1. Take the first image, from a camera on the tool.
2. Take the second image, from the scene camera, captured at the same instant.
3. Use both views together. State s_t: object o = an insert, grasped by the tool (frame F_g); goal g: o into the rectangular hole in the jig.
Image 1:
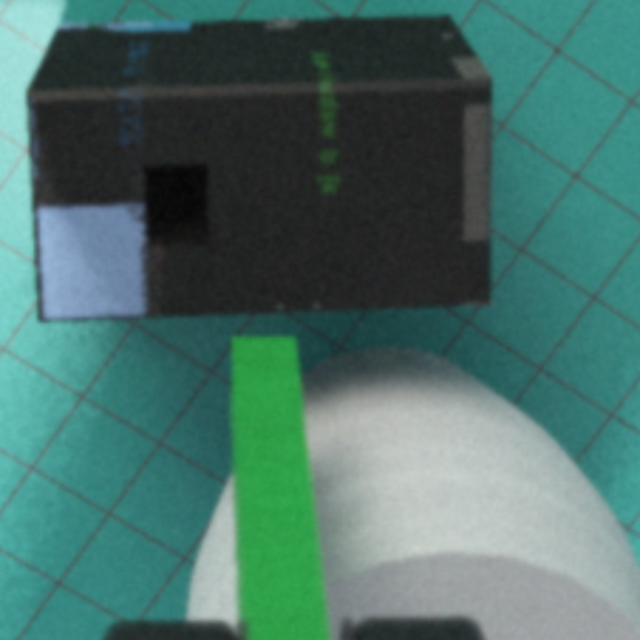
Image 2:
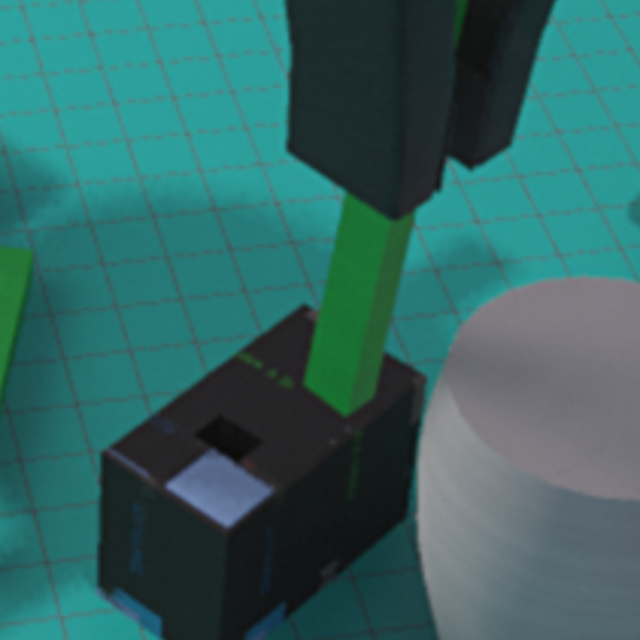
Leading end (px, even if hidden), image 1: [262, 372]
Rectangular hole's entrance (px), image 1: [176, 205]
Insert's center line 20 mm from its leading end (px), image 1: [271, 498]
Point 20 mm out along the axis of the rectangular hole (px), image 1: [169, 281]
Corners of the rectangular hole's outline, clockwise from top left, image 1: [143, 165], [207, 163], [209, 244], [146, 246]
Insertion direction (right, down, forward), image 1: [-0.07, -0.20, 0.98]
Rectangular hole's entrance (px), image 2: [228, 438]
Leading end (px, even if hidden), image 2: [338, 393]
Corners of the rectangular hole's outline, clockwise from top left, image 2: [192, 435], [220, 414], [264, 442], [236, 463]
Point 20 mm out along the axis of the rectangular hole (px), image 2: [236, 335]
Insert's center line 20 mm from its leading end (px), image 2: [361, 290]
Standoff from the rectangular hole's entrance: 1.2 cm
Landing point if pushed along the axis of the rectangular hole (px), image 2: [331, 453]
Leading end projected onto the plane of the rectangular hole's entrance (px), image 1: [259, 321]

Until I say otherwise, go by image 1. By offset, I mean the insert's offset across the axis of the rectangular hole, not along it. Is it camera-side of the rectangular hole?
No.

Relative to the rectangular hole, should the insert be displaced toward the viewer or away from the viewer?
Toward the viewer

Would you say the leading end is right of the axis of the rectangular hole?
Yes

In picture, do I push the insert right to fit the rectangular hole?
No

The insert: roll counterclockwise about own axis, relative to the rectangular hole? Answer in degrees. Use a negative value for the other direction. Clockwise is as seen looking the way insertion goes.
-2.6

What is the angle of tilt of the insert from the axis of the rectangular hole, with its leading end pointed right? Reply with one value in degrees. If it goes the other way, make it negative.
-0.8

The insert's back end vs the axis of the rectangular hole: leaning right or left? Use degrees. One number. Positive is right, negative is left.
0.8

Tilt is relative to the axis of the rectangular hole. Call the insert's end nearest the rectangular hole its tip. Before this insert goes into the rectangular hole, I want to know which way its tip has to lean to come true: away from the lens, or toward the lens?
Away from the lens

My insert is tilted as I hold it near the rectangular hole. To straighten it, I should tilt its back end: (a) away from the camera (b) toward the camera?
b
